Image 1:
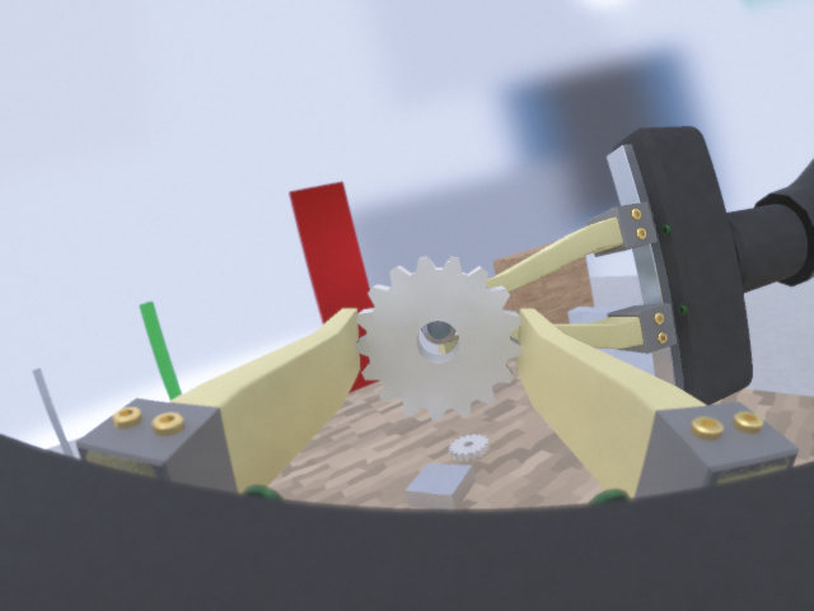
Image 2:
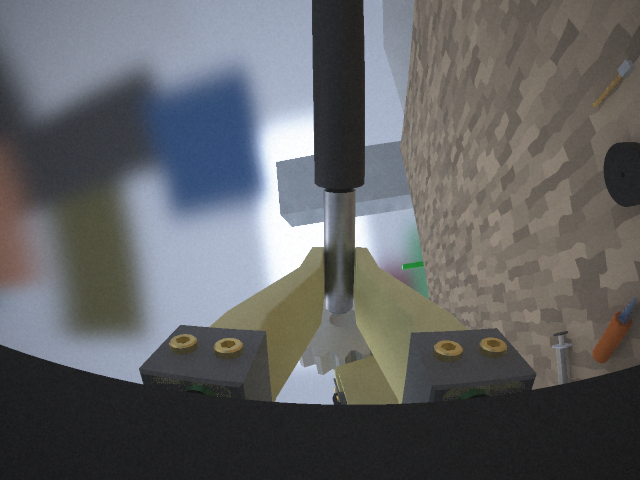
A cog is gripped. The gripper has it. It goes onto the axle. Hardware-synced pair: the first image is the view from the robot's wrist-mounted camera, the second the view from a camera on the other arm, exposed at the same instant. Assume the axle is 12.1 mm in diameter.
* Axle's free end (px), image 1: [439, 327]
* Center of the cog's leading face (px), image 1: [439, 335]
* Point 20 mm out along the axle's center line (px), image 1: [439, 330]
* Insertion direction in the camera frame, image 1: [0.07, 0.00, 1.00]
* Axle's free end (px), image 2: [338, 309]
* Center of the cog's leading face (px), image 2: [344, 317]
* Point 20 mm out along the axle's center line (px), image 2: [338, 346]
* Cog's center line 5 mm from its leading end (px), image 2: [345, 326]
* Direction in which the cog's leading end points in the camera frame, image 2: [-0.14, -0.91, -0.38]
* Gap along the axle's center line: 4.7 mm
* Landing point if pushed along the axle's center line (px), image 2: [344, 308]
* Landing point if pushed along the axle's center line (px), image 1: [439, 334]

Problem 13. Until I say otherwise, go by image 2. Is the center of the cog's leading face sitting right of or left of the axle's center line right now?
Right

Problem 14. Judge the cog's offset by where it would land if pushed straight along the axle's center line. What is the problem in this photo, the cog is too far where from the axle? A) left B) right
B

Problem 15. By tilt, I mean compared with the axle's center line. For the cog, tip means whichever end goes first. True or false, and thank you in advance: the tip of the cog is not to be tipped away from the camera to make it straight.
False

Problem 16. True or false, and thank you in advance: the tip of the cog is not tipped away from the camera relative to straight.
True

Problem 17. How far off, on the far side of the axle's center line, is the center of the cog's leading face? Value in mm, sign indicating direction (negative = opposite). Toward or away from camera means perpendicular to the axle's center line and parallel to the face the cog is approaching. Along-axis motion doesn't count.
0.6

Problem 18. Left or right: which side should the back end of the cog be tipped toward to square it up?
Left

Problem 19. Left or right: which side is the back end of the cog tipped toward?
Right
